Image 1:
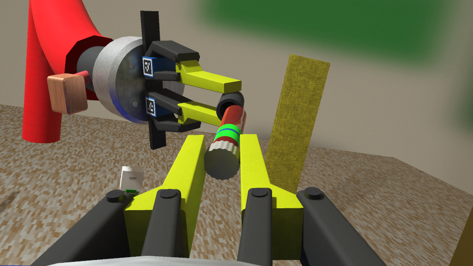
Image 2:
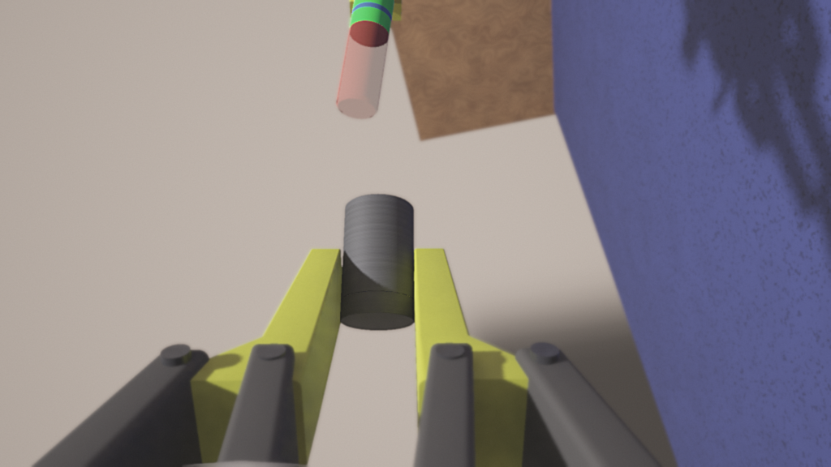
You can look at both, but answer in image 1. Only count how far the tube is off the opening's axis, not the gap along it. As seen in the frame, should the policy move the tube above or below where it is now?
Below
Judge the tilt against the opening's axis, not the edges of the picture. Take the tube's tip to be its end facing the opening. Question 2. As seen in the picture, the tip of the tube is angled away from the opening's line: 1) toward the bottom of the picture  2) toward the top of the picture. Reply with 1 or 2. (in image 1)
2
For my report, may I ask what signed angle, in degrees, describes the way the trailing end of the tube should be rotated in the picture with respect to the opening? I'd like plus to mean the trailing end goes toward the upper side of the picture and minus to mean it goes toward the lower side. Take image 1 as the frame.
+6.7°
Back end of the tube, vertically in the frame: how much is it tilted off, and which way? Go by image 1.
6.7°, down
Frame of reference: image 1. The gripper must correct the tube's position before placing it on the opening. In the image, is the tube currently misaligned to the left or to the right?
To the right
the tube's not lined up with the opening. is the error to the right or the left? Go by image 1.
to the right
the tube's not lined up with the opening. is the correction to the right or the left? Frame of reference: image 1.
to the left
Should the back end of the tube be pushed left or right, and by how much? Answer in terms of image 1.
Right, 3.1°
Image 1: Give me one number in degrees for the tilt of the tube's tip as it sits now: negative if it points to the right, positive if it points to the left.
-3.1°
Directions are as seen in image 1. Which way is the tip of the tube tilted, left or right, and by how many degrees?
Right, 3.1 degrees
